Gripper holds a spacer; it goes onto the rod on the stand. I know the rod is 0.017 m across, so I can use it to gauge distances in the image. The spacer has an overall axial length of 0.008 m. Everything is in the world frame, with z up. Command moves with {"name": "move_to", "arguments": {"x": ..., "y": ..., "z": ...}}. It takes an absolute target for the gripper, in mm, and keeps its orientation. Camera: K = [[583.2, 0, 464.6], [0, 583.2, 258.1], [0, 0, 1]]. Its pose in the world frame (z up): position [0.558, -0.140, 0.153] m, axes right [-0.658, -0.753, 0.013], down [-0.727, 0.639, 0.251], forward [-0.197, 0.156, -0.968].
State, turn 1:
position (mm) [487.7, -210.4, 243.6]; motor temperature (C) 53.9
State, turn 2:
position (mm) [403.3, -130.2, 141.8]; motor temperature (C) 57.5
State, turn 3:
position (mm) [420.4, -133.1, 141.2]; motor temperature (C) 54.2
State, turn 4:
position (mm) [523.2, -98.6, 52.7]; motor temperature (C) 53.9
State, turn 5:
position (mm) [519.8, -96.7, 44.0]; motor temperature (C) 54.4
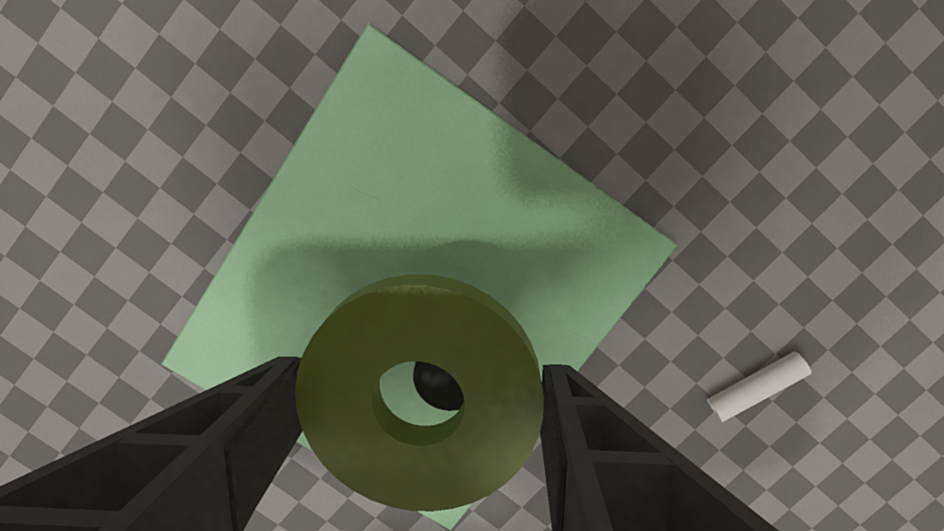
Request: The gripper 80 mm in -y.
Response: {"name": "move_to", "arguments": {"x": 519.8, "y": -176.7, "z": 44.0}}

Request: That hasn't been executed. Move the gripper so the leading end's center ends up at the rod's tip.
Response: {"name": "move_to", "arguments": {"x": 514.2, "y": -99.2, "z": 34.4}}

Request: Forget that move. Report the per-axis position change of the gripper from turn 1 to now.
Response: [32.1, 113.7, -199.6]
